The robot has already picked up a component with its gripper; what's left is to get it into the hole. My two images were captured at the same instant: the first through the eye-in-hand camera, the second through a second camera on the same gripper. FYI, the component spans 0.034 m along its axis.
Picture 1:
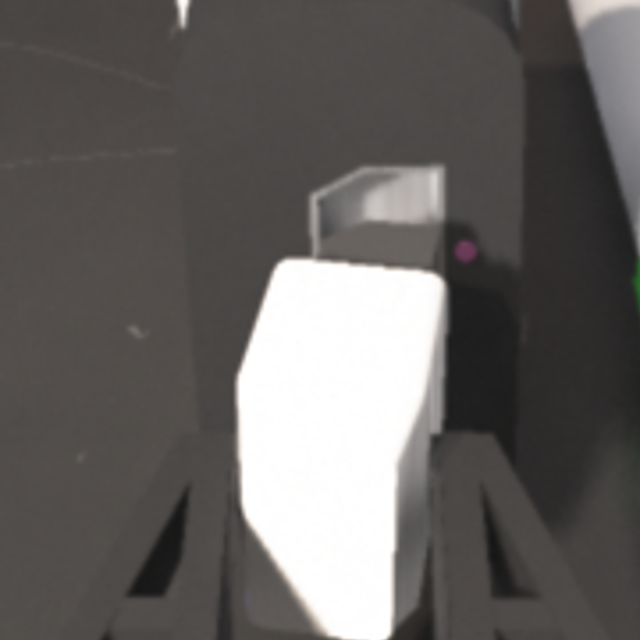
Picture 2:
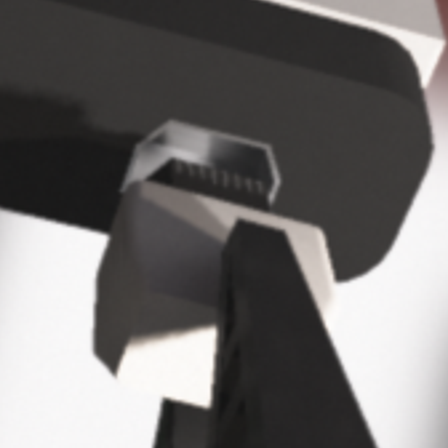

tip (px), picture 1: [379, 298]
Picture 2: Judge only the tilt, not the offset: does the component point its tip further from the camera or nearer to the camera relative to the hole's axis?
further
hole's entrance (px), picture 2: [206, 171]
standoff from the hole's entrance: 7.6 mm
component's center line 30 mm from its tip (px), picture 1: [326, 510]
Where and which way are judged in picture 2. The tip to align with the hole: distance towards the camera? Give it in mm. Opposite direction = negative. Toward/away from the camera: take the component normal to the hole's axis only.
0.0
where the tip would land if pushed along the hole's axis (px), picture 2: [205, 171]
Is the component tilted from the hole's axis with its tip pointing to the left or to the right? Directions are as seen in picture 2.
left
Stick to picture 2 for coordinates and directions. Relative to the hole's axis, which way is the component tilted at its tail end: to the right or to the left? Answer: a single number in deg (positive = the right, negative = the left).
3
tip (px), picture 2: [205, 206]
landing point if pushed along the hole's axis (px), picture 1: [378, 252]
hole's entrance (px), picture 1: [378, 251]
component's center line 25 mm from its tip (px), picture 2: [214, 312]
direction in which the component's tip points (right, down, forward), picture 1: [0.15, -0.47, 0.87]
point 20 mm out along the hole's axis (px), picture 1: [381, 379]
